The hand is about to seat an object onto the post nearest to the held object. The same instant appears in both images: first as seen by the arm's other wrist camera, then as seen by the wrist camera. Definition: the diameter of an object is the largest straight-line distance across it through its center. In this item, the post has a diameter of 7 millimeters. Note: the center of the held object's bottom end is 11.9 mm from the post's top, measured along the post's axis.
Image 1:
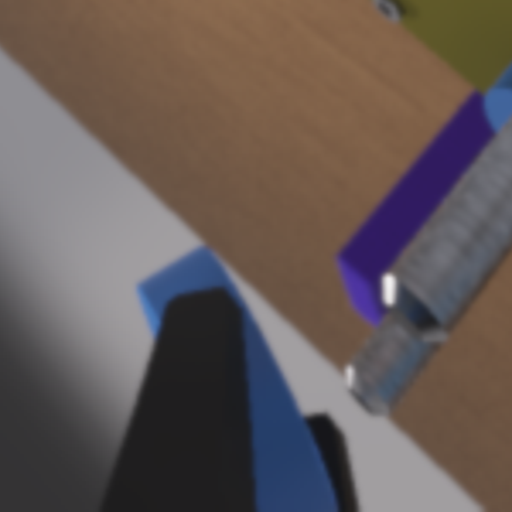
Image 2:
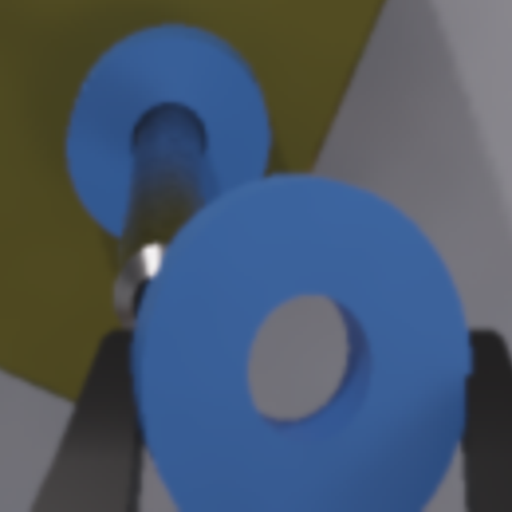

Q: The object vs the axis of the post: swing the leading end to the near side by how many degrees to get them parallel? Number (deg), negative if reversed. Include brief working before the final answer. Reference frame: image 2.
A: Leading end at [290, 349]
10 mm back along its center line: [326, 380]
If it were straight, that would be at [303, 430]
The difference has a component of 43.2 px to the near side
At about 18.3 px/mm, that's 43.2 / 18.3 = 2.4 mm
Its tail end leans asin(2.4 / 10) = 14° that way, so its leading end points to the far side
=> 14
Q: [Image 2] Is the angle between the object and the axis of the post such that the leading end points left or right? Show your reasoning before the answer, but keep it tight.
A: Leading end at [290, 349]
10 mm back along its center line: [326, 380]
If it were straight, that would be at [303, 430]
The difference has a component of 26.3 px right
At about 16.99 px/mm, that's 26.3 / 16.99 = 1.5 mm
Its tail end leans asin(1.5 / 10) = 9° that way, so its leading end points left
=> left
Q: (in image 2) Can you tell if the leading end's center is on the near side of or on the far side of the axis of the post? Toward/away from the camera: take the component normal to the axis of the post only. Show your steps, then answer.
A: Image 2: leading end at [290, 349], post at [159, 302]
Image 1: leading end at [265, 376], post at [404, 321]
Let g be the gap along the axis, d the offset away from image 2's camera, and s the offset to the right in image 2
s ≈ 8.9 mm
In image 2 it looks 2.7 mm out along the axis: 0.37 g + 0.92 d - 0.1 s = 2.7
In image 1 it looks 10.1 mm out along the axis: 0.98 g - 0.11 d - 0.19 s = 10.1
Solving: g = 11.9 mm, d = -0.9 mm
=> near side
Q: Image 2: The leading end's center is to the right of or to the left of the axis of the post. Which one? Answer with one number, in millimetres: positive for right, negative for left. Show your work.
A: Leading end at [290, 349], post at [159, 302]
Gap along the axis ≈ 11.9 mm
Pushed straight on, it lands at [278, 275]
Its miss has a component of 119.9 px right
Scale that way ≈ 13.41 px/mm
Offset = 119.9 / 13.41 = 8.9 mm
=> 8.9
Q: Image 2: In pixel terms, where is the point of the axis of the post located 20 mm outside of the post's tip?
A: [151, 448]
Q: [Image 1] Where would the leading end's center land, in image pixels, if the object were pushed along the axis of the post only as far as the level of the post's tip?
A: [365, 254]
